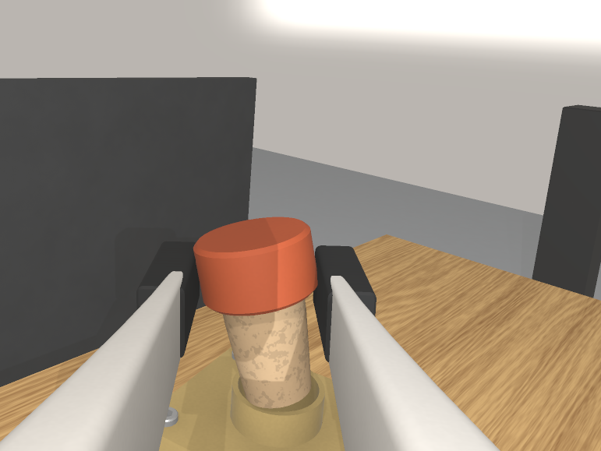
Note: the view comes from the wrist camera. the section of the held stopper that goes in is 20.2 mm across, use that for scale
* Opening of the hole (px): (278, 385)
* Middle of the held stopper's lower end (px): (278, 388)
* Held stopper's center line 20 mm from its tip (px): (265, 313)
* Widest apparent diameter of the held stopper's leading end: 67 px
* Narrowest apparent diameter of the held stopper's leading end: 36 px
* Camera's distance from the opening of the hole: 15.6 cm
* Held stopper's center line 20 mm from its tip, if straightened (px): (284, 314)
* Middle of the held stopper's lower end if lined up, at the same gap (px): (279, 378)
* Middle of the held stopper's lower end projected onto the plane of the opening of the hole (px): (277, 395)
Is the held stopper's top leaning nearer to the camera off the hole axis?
No
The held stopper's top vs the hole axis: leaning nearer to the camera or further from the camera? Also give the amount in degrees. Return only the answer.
2° further
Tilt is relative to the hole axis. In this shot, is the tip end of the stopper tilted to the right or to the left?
It's tilted to the right.
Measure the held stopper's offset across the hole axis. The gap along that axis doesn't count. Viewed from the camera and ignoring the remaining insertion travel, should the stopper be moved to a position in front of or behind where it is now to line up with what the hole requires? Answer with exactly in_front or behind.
behind
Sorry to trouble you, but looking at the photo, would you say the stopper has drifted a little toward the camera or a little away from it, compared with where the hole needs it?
toward
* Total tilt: 14°
